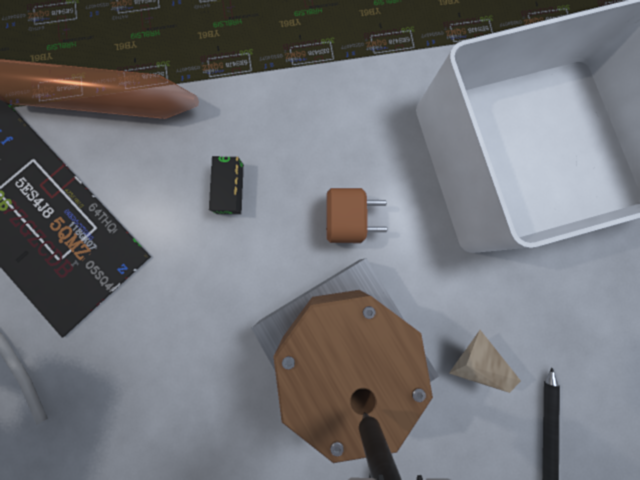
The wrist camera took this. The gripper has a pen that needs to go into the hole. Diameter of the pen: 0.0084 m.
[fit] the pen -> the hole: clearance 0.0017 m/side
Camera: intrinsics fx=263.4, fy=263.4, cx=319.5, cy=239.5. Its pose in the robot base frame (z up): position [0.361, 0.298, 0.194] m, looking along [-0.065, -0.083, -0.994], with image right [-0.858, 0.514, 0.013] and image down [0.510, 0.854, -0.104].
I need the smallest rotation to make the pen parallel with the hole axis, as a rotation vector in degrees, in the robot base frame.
[0, 0, 0]
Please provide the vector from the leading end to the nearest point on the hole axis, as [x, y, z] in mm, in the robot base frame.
[-0.8, 1.0, 0.0]
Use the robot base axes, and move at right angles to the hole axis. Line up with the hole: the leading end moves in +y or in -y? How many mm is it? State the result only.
+y, 1.0 mm
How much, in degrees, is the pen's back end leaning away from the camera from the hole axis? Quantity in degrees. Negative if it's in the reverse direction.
0.0
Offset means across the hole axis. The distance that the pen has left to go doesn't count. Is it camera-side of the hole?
Yes.
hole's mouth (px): (363, 402)
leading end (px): (364, 413)
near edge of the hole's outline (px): (358, 389)
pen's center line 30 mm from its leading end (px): (381, 465)
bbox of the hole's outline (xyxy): [350, 388, 375, 415]
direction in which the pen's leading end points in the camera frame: [-0.01, 0.10, 0.99]
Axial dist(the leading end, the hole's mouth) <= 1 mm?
no
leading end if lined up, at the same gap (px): (367, 414)
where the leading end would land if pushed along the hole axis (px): (360, 401)
